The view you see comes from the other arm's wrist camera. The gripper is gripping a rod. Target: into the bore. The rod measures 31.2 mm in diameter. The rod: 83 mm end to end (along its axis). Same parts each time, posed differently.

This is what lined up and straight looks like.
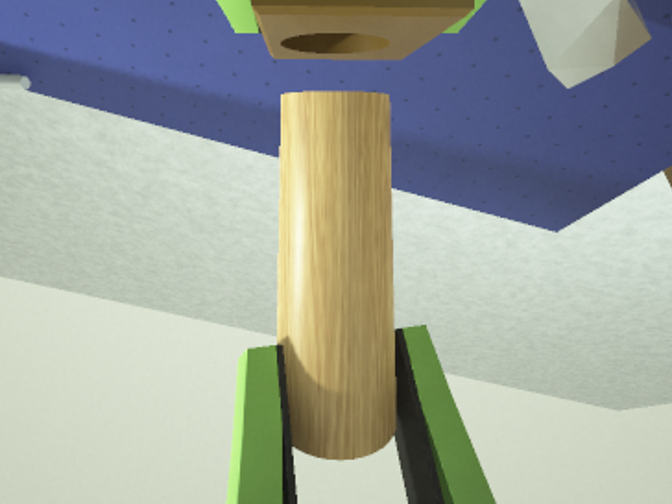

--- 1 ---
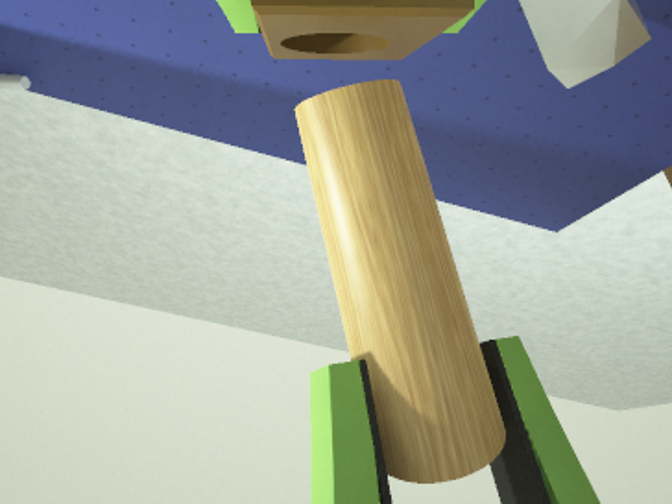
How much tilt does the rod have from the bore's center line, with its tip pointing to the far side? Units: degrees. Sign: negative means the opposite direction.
7
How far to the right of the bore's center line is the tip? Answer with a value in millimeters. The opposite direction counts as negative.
3.6

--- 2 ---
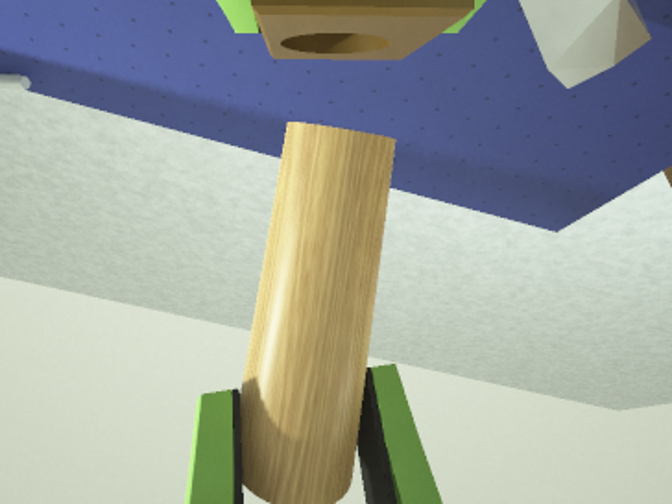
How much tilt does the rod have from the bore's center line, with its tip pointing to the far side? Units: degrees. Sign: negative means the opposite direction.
2
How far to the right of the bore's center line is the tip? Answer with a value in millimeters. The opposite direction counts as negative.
1.7

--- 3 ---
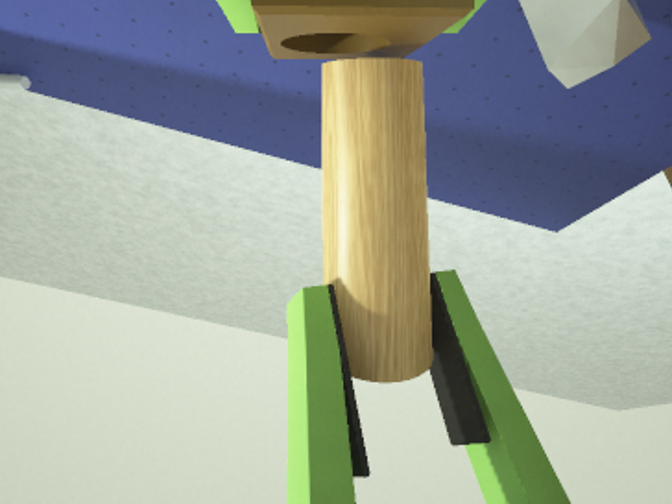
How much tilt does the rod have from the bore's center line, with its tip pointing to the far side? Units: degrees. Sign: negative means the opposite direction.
-1
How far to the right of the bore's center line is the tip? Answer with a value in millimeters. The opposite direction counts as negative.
11.0

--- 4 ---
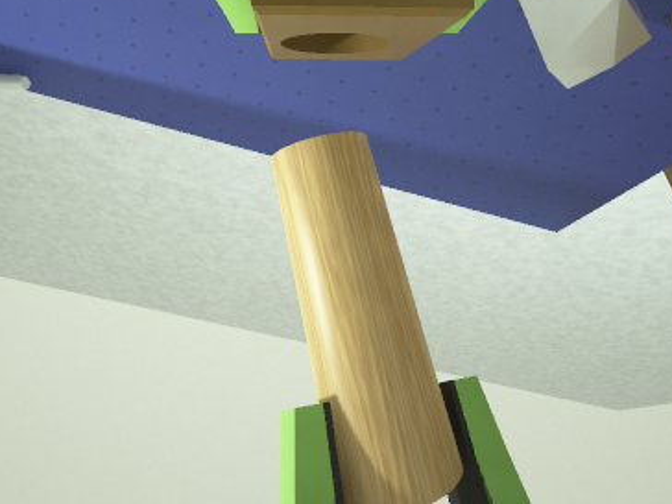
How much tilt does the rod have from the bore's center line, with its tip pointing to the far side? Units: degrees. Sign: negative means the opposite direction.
15
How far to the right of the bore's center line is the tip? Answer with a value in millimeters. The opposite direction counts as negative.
-4.8

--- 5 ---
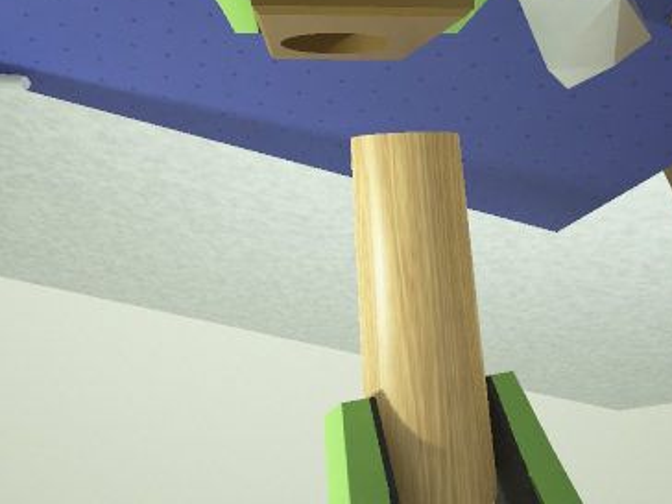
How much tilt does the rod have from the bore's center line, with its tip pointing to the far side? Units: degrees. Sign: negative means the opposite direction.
5
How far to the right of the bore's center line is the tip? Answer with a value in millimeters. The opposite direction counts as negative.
19.7

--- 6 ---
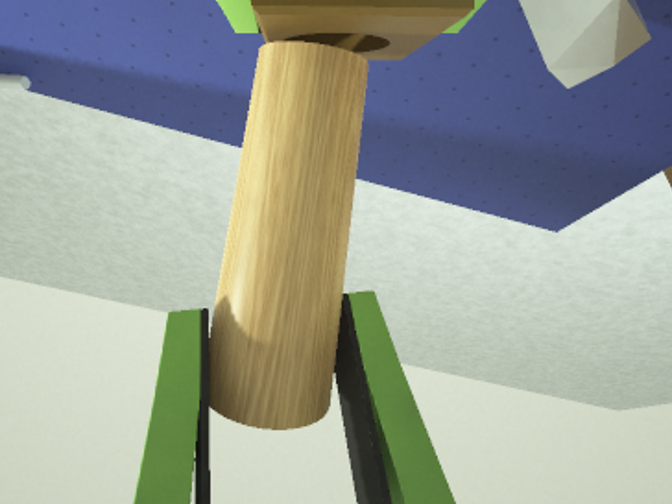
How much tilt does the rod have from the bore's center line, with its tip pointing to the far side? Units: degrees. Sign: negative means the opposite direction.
5
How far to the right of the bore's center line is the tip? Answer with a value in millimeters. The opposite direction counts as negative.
-6.1

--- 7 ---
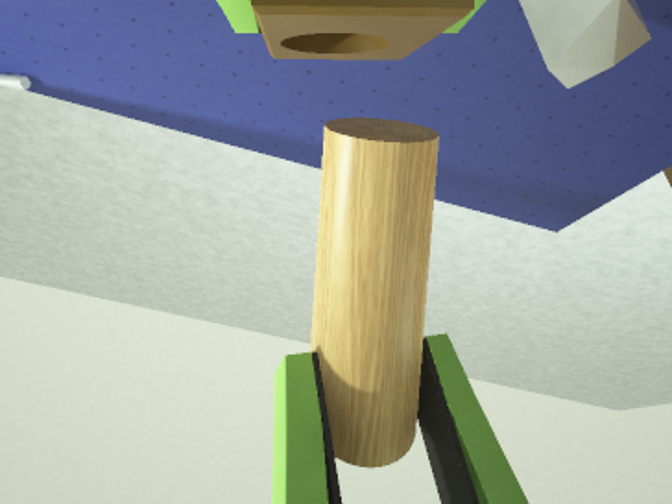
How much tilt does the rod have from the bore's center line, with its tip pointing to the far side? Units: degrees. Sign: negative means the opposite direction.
-12
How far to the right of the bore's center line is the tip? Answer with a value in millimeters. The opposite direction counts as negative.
12.8
